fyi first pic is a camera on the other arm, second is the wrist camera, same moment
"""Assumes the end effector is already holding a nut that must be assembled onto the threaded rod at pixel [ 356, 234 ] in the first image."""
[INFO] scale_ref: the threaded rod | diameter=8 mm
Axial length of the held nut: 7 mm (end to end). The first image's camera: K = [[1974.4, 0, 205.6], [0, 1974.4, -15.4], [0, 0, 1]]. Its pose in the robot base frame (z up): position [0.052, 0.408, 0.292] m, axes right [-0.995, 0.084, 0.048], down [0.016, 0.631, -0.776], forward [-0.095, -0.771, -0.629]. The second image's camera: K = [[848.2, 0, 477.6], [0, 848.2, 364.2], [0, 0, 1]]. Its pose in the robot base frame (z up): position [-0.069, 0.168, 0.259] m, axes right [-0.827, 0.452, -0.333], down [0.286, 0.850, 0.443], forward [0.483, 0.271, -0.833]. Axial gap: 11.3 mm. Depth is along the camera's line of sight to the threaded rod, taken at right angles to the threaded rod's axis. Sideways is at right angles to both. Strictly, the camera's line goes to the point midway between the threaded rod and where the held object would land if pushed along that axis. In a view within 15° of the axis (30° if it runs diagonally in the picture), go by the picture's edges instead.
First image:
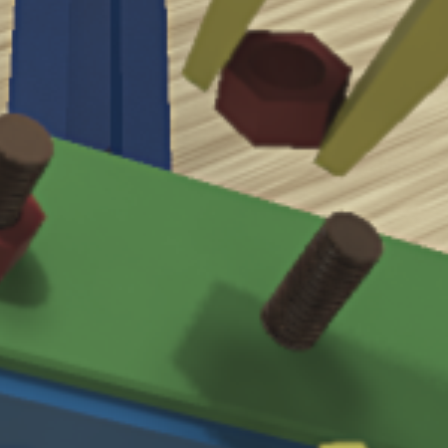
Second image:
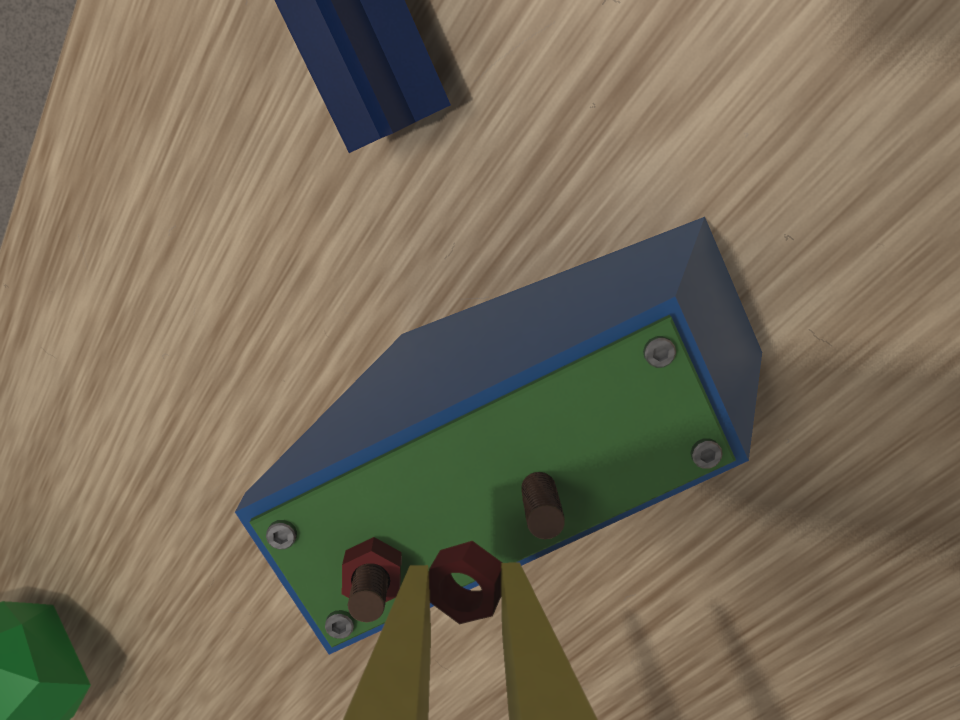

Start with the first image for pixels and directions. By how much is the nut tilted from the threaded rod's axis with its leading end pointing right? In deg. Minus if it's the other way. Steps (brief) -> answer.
Leading end at (278, 113)
10 mm back along its center line: (291, 42)
If it were straight, that would be at (320, 51)
The difference has a component of 27.9 px left
At about 9.1 px/mm, that's 27.9 / 9.1 = 3.1 mm
Its rear end leans asin(3.1 / 10) = 18° that way, so its leading end points right
Answer: +18
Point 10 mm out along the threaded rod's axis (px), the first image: (398, 178)
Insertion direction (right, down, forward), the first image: [-0.44, 0.72, 0.54]
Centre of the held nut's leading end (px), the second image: (471, 571)
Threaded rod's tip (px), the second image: (546, 523)
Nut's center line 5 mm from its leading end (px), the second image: (463, 587)
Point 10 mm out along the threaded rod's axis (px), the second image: (551, 547)
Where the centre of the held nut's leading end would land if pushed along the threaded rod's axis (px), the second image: (470, 543)
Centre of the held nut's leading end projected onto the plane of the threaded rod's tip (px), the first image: (232, 179)

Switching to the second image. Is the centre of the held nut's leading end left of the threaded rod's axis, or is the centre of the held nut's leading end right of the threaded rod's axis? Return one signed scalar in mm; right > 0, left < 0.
-16.1

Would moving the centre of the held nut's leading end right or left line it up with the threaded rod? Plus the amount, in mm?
Right, 16.1 mm

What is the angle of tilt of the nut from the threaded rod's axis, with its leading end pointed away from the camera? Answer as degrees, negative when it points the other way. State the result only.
-3
